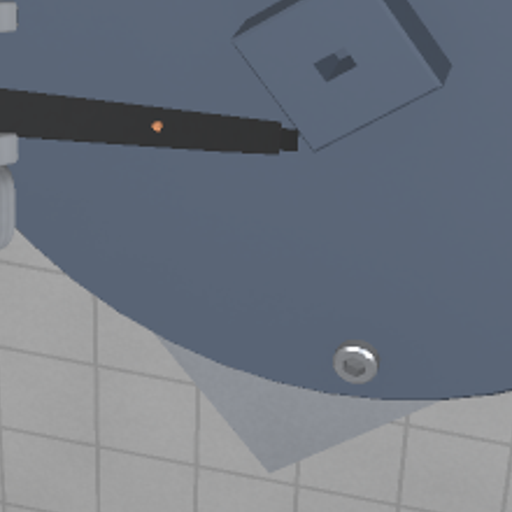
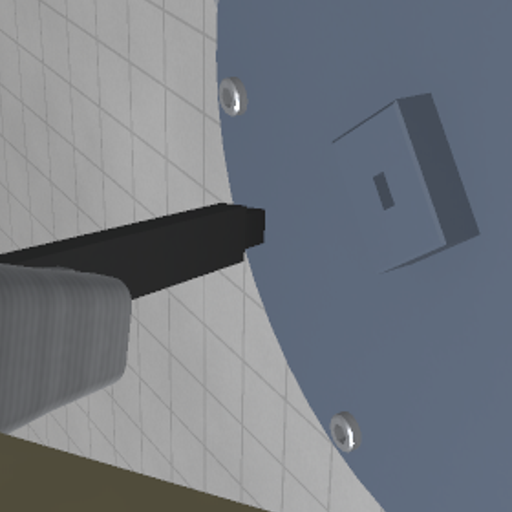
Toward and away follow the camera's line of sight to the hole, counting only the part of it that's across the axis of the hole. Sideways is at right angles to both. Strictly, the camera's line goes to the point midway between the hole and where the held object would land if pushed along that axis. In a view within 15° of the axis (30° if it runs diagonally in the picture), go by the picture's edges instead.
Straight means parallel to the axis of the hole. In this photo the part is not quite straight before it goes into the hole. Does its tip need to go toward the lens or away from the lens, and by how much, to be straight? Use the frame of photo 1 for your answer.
Toward the lens, 22°
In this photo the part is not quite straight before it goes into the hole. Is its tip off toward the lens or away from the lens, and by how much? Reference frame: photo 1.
Away from the lens, 22°
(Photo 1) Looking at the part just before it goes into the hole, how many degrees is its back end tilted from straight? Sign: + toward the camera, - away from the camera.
+22°
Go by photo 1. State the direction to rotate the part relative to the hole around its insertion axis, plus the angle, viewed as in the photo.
counterclockwise, 28°
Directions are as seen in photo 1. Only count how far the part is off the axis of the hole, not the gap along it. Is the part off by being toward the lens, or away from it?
Toward the lens, 1 mm.
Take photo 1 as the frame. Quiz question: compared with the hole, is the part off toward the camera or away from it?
Toward it
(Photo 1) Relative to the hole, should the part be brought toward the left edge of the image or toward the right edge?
It should be brought toward the right edge.
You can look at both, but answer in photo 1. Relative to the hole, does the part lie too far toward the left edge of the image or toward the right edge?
It lies too far toward the left edge.
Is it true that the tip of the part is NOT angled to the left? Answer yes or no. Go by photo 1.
yes
